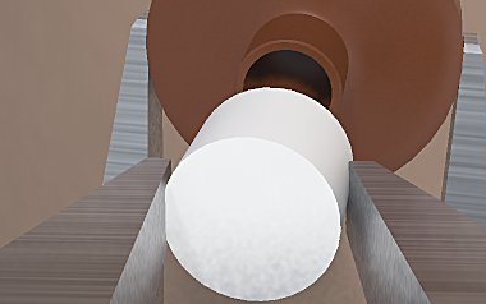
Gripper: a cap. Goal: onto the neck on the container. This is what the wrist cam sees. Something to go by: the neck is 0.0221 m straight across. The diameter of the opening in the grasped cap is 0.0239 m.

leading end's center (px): [273, 162]
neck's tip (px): [287, 92]
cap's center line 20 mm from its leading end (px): [253, 211]
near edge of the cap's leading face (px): [298, 91]
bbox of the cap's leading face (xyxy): [196, 87, 353, 234]
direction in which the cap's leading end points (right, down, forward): [0.21, -0.40, 0.89]
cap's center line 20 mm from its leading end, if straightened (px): [255, 219]
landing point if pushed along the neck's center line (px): [295, 95]
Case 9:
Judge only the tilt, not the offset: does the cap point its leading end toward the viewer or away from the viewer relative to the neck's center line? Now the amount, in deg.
away, 4°
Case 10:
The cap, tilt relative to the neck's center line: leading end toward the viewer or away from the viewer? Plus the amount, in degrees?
away, 4°
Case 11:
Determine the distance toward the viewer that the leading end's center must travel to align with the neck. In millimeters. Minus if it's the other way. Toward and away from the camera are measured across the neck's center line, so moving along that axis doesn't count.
0.2
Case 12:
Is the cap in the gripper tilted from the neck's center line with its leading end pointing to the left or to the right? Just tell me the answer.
right
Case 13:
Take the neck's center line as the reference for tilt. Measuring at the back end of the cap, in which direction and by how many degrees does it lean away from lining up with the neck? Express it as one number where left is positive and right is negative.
+2°
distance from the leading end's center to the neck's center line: 1.9 mm
